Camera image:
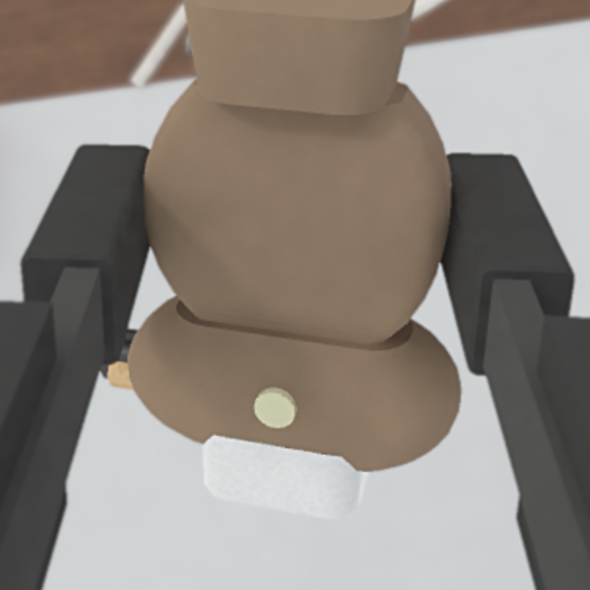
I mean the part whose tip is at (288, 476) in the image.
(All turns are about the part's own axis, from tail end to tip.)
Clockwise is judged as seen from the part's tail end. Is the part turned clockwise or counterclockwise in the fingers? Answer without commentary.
clockwise
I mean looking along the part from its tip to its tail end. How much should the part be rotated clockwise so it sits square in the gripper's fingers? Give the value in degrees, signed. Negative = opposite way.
13
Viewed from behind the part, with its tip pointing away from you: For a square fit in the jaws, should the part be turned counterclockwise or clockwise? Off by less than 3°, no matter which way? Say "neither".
counterclockwise
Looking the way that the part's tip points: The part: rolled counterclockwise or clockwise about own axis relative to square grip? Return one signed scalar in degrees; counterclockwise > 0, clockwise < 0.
-13
